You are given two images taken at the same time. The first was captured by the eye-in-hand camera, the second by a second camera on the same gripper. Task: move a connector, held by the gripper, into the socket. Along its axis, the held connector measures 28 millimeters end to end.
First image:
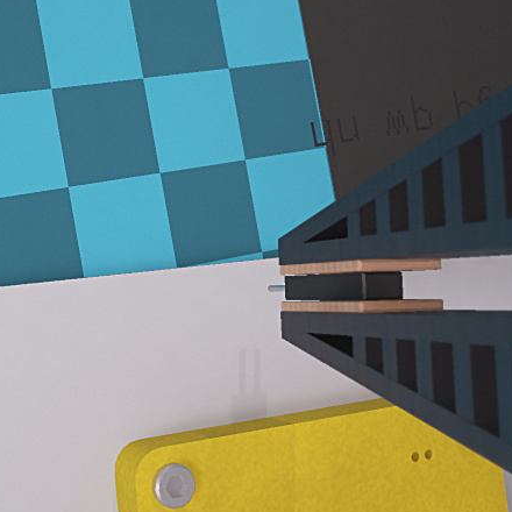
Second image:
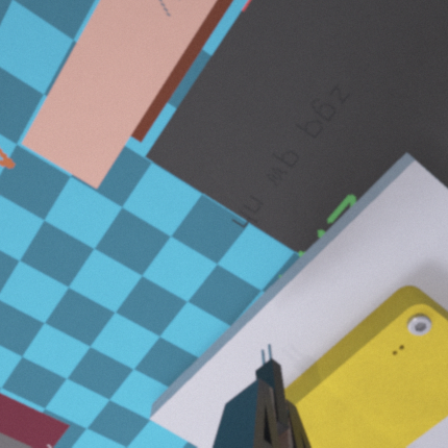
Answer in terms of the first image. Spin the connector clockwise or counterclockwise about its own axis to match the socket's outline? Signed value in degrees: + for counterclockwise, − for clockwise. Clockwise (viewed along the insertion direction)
5

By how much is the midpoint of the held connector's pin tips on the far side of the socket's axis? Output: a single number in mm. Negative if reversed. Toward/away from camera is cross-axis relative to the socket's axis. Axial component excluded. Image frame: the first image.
-28.9

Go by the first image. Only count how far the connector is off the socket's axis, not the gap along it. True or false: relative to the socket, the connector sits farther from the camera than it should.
False

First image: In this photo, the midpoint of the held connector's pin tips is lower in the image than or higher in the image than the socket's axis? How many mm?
Higher, 23.0 mm

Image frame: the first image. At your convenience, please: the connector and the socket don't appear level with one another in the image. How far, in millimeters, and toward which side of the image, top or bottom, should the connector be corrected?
Toward the bottom, 23.0 mm

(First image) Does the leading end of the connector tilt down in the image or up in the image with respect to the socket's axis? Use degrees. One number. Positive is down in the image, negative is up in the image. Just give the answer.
0

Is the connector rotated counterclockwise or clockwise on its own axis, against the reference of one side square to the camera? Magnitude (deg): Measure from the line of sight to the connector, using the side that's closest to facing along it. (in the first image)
0°

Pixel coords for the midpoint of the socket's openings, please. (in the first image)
(422, 455)

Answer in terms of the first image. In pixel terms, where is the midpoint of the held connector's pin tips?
(277, 288)

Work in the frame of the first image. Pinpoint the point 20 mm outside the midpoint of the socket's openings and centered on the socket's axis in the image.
(509, 475)

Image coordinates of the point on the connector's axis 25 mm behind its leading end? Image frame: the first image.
(369, 286)

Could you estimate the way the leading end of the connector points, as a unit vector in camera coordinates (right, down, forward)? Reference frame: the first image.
[-0.37, 0.11, 0.92]

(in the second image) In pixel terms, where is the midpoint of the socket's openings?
(398, 350)

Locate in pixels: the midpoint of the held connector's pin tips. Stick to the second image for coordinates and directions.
(266, 348)

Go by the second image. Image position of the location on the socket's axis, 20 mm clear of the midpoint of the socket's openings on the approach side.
(424, 406)

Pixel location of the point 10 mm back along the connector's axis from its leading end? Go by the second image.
(268, 373)

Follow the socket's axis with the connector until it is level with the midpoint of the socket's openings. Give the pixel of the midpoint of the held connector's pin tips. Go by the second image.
(266, 347)

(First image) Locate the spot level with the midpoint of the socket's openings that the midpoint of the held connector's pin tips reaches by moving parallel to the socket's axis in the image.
(277, 288)

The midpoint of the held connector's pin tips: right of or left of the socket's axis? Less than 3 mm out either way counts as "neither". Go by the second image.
Left

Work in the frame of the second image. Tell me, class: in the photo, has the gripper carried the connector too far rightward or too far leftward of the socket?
It has carried it too far leftward.
